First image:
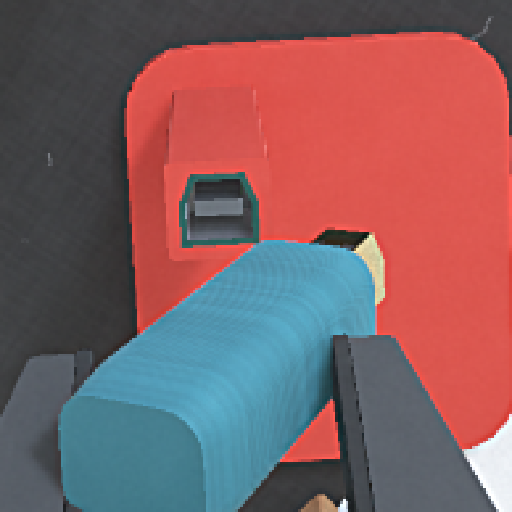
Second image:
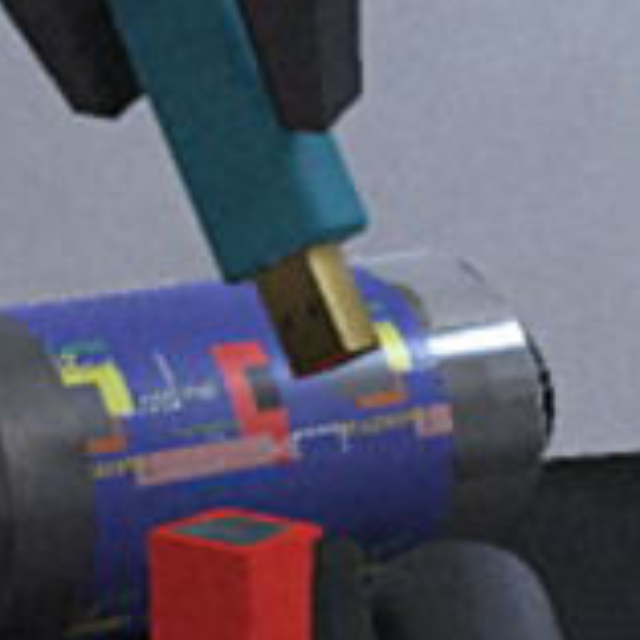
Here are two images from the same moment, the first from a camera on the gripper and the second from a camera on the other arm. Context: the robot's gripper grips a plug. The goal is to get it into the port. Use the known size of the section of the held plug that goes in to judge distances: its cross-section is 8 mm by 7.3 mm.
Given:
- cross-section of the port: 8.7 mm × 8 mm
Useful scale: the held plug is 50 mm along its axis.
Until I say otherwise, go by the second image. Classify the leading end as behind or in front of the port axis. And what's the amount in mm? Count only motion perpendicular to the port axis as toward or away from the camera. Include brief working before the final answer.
The second image: leading end at (343, 362), port at (234, 529)
The first image: leading end at (351, 260), port at (219, 209)
Let g be the gap along the axis, d the offset away from the second image's camera, and s the offset to the right in the second image
s ≈ 11.7 mm
In the second image it looks 17.1 mm out along the axis: 0.97 g + 0.26 d - 0.01 s = 17.1
In the first image it looks 6.5 mm out along the axis: 0.31 g - 0.74 d - 0.59 s = 6.5
Solving: g = 20.3 mm, d = -9.6 mm
So: 9.6 mm in front

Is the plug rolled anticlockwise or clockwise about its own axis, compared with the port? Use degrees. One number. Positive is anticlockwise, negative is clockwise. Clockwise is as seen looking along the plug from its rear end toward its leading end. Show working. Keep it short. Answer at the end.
Across its leading end, its midline runs from (316, 375) to (370, 348)
Matched to the port, that would run from (316, 375) to (370, 348)
So it's rolled about 0°
So: 0

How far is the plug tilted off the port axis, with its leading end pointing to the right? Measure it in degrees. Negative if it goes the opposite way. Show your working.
Leading end at (343, 362)
30 mm back along its center line: (233, 100)
If it were straight, that would be at (339, 74)
The difference has a component of 106.9 px to the left
At about 9.64 px/mm, that's 106.9 / 9.64 = 11.1 mm
Its rear end leans asin(11.1 / 30) = 22° that way, so its leading end points to the right
So: +22

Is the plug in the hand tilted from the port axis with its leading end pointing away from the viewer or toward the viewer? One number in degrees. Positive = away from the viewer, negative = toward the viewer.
-18

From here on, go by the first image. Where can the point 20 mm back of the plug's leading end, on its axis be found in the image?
(281, 327)

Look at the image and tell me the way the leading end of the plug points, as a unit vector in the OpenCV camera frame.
[0.45, -0.10, 0.89]

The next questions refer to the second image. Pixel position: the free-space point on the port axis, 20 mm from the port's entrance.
(231, 348)

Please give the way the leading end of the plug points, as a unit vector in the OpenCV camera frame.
[0.37, 0.91, -0.19]

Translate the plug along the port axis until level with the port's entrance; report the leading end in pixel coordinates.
(345, 552)

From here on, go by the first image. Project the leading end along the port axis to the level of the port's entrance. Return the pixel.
(333, 205)
